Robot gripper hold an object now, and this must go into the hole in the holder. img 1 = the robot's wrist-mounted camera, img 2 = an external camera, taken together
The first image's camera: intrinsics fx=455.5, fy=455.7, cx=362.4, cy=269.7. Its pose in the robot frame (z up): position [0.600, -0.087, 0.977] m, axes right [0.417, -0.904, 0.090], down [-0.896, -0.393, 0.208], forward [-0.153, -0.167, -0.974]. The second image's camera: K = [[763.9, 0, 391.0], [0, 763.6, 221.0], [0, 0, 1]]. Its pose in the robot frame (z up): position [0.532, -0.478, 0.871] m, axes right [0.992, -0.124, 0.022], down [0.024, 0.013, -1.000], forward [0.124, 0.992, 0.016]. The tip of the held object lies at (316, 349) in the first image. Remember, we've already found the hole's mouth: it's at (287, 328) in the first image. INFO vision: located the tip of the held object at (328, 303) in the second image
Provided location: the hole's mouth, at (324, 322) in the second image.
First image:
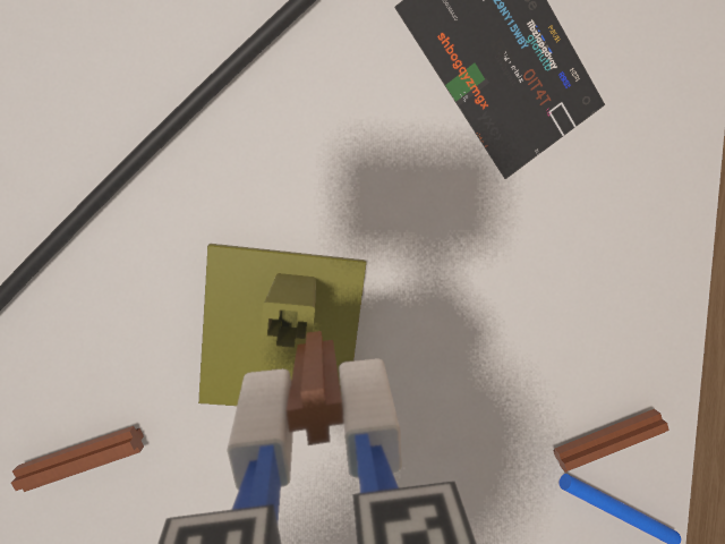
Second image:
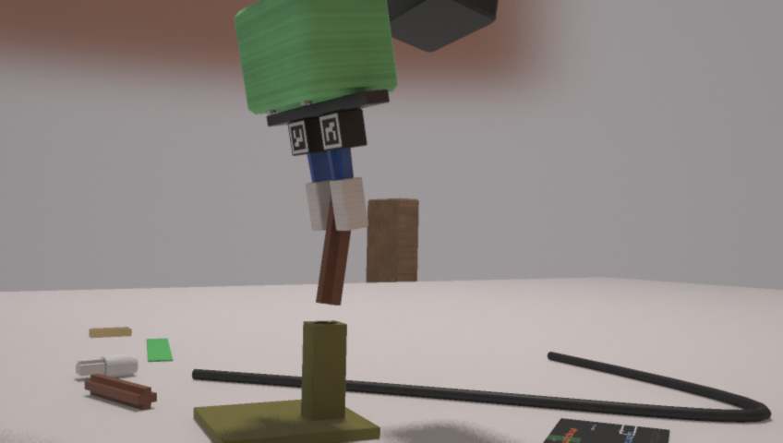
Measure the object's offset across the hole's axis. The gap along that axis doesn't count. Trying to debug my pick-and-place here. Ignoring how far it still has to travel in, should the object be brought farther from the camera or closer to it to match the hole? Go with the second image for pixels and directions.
Farther

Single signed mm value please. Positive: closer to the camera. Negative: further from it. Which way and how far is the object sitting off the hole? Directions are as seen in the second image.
11

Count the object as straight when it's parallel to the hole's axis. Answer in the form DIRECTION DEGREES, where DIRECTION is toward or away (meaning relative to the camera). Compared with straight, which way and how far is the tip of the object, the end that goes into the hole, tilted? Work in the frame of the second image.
toward 3

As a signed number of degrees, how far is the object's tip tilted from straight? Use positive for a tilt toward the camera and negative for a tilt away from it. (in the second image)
+3°

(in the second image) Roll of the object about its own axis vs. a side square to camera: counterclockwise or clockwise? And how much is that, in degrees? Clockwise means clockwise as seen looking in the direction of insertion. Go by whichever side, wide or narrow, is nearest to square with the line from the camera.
Counterclockwise, 34 deg

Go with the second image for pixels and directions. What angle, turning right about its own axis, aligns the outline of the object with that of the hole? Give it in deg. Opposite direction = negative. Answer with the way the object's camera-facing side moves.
-13

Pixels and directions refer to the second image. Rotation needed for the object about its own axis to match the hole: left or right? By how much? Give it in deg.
Left, 13 deg

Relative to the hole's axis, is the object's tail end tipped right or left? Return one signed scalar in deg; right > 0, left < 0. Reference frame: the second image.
7

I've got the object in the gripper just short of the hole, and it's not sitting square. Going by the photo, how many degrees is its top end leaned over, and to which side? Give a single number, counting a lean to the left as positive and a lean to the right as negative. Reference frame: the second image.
-7°

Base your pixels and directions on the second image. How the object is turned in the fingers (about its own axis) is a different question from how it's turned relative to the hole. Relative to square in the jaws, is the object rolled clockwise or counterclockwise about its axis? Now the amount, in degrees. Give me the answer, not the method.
Counterclockwise, 1 deg
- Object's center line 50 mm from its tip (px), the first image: (315, 407)
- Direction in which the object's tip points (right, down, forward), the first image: [-0.10, -0.08, 0.99]
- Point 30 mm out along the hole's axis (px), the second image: (326, 262)
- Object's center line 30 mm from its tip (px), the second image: (336, 242)
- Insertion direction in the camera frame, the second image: [-0.02, 1.00, -0.02]
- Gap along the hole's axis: 10 mm
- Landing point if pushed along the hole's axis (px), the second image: (327, 325)
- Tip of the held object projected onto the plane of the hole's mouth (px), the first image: (316, 337)
